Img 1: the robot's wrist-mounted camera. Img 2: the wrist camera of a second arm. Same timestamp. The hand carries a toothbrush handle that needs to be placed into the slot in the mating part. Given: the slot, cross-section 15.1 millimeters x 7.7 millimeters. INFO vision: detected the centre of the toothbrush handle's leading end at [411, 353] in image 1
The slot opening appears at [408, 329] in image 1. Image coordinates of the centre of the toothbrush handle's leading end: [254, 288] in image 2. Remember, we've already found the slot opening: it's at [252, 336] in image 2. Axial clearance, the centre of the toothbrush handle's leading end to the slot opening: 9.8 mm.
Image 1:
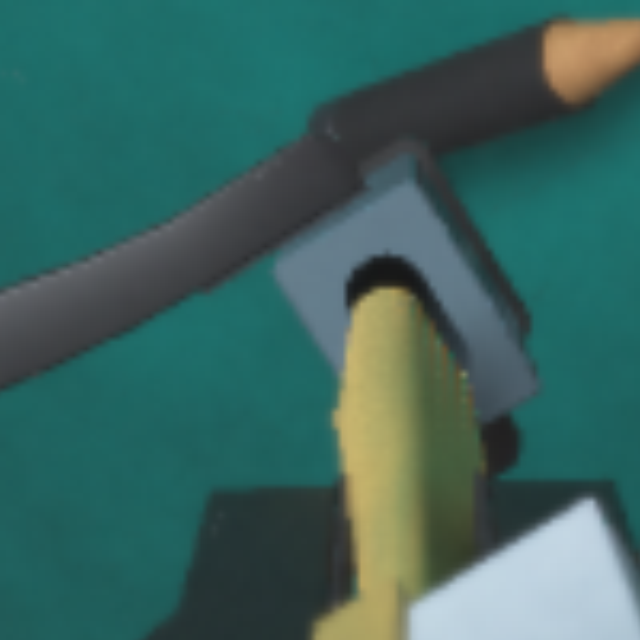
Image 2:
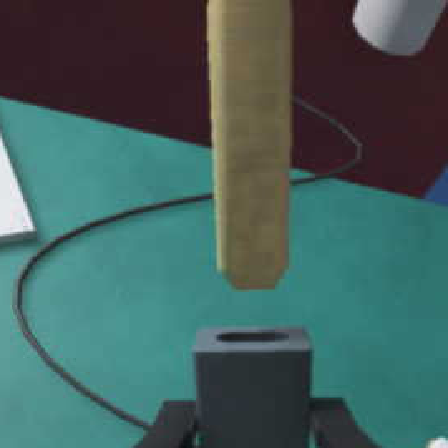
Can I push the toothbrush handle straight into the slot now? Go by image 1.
Yes. It's lined up and straight, so guide it straight in.
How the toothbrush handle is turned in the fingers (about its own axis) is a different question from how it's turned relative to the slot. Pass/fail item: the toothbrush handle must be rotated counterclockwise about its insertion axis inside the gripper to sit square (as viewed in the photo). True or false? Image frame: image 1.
False
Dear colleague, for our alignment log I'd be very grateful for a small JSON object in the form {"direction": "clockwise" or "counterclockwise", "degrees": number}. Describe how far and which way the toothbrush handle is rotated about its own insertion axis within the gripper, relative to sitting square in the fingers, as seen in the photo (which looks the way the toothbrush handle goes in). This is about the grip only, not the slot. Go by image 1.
{"direction": "counterclockwise", "degrees": 30.6}
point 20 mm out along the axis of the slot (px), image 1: [409, 369]
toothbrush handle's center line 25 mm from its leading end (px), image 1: [413, 411]
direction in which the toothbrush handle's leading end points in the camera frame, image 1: [-0.03, -0.21, 0.98]
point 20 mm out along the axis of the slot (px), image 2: [250, 234]
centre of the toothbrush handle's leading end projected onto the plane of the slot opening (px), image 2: [254, 336]
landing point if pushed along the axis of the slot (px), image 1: [410, 334]
